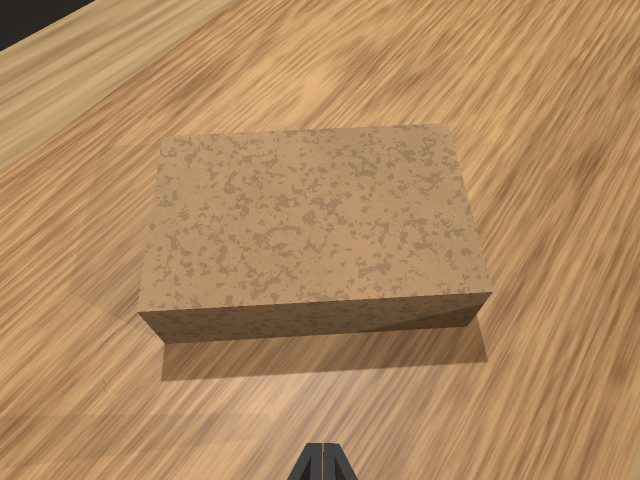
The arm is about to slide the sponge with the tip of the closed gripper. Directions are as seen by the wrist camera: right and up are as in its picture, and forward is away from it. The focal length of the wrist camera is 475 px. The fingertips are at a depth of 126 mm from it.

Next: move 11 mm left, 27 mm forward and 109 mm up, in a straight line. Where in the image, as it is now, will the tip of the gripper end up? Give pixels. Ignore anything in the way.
[287, 77]

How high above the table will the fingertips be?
47 mm

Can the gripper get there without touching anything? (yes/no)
no

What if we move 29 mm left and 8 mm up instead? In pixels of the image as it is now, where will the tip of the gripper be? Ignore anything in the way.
[213, 422]

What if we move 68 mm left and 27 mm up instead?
[65, 350]
